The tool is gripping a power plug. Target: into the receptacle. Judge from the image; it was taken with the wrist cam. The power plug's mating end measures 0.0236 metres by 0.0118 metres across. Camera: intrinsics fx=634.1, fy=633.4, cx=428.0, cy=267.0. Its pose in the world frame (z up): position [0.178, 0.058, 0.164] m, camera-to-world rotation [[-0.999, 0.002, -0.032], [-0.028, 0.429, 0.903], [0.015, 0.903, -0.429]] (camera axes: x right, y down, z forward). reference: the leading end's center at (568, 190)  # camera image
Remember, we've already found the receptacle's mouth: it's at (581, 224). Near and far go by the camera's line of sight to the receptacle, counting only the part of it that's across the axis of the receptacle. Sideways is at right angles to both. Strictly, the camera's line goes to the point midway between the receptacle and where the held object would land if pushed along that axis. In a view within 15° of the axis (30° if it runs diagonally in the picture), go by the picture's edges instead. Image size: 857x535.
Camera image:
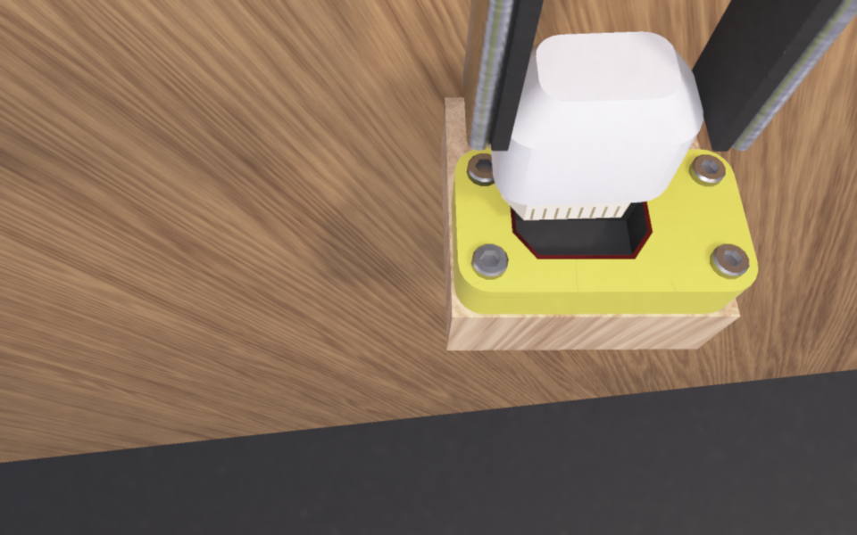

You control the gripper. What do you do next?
Swing the power plug's rear end 3 deg right, pivoting on its leading end. Move the power plug 4.7 mm right and 1.3 mm closer to the camera. Then push it straight in.
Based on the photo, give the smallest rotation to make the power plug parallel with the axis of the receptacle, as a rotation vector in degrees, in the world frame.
[0, 0, -3]
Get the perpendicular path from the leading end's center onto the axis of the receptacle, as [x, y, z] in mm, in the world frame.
[-3.6, 0.0, 3.3]
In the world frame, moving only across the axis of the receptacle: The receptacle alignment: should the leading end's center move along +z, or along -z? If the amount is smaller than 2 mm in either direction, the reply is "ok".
+z
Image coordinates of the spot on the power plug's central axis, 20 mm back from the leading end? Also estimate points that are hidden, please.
(591, 117)
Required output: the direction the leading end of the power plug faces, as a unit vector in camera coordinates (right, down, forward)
[0.03, 0.43, 0.90]
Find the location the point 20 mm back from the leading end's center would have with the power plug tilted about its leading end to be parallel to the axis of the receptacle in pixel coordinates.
(599, 116)
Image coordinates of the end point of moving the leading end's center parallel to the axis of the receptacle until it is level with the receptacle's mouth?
(560, 209)
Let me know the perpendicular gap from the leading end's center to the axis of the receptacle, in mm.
4.9
